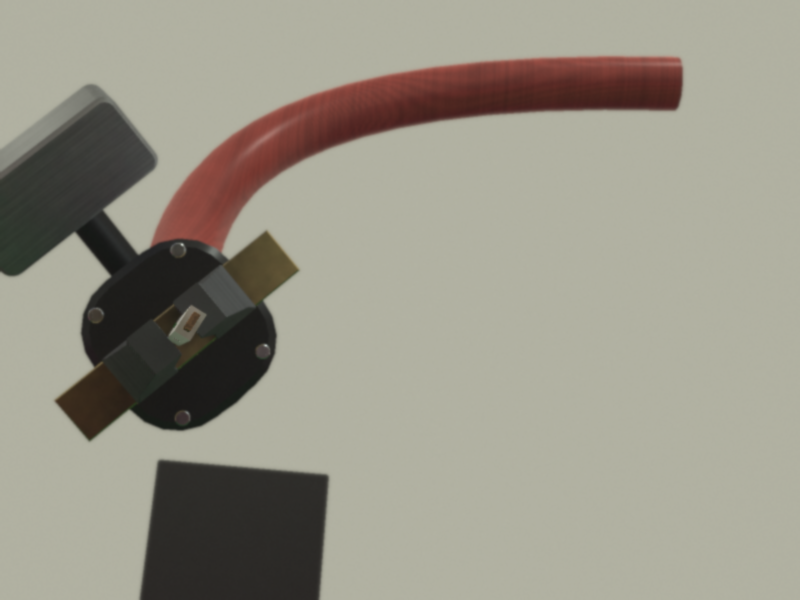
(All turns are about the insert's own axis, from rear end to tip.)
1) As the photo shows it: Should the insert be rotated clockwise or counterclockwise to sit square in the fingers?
clockwise

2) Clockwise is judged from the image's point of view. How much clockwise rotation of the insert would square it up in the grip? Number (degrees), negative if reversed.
18
